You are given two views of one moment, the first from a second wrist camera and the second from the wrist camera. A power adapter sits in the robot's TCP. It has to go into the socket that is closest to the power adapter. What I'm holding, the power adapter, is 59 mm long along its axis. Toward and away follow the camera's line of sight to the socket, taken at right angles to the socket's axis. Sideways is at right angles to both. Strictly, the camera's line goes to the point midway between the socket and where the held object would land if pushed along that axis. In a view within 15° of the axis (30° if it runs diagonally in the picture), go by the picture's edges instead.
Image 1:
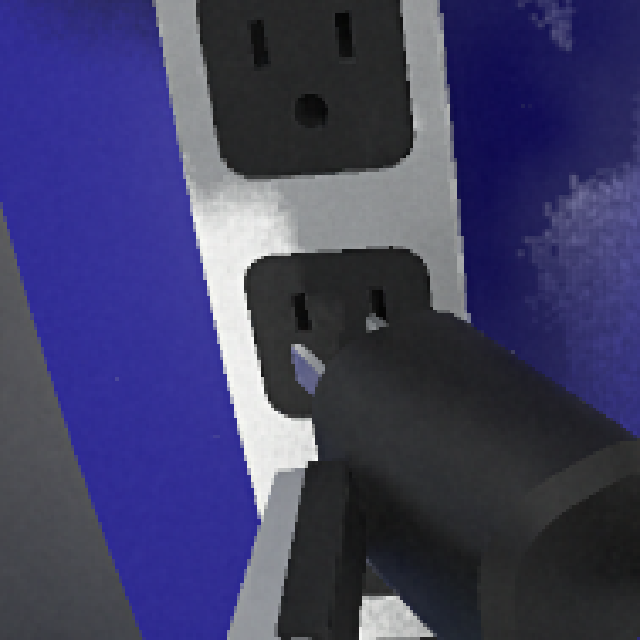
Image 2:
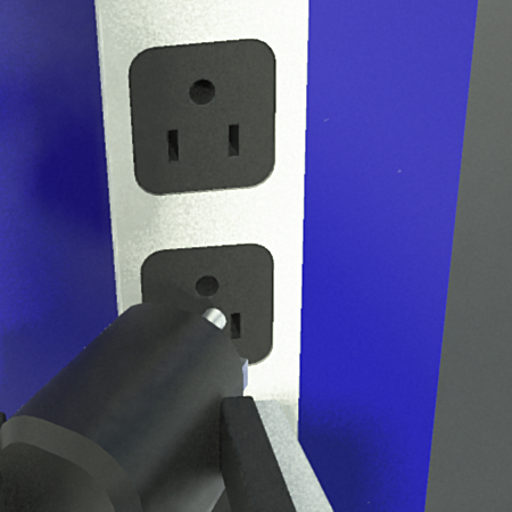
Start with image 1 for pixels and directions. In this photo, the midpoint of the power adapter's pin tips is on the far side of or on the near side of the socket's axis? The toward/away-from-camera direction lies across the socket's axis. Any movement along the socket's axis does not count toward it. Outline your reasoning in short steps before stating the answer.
Image 1: tip at [339, 373], socket at [343, 338]
Image 2: tip at [216, 341], socket at [208, 309]
Let g be the gap along the axis, d the offset away from image 1's camera, and s the offset to the right in image 1
s ≈ 0.2 mm
In image 1 it looks 5.6 mm out along the axis: 0.53 g + 0.85 d = 5.6
In image 2 it looks 6.8 mm out along the axis: 0.54 g - 0.72 d - 0.43 s = 6.8
Solving: g = 11.8 mm, d = -0.7 mm
Answer: near side
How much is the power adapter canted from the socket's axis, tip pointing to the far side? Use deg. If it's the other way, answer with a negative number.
9
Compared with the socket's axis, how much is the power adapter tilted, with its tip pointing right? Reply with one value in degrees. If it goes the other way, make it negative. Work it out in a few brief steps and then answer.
Tip at [339, 373]
50 mm back along its center line: [544, 553]
If it were straight, that would be at [299, 612]
The difference has a component of 235.5 px right
At about 8.71 px/mm, that's 235.5 / 8.71 = 27.0 mm
Its tail end leans asin(27.0 / 50) = 33° that way, so its tip points left
Answer: -33
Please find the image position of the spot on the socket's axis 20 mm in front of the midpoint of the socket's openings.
[331, 408]
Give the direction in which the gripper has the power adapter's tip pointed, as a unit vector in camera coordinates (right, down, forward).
[-0.54, -0.25, 0.80]
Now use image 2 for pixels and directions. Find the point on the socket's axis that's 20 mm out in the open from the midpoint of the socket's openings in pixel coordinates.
[226, 361]
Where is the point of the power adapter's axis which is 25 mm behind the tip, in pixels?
[162, 408]
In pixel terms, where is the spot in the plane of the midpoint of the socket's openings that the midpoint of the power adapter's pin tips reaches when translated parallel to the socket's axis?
[206, 312]
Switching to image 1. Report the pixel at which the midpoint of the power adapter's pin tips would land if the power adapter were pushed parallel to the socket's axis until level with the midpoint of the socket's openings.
[345, 334]
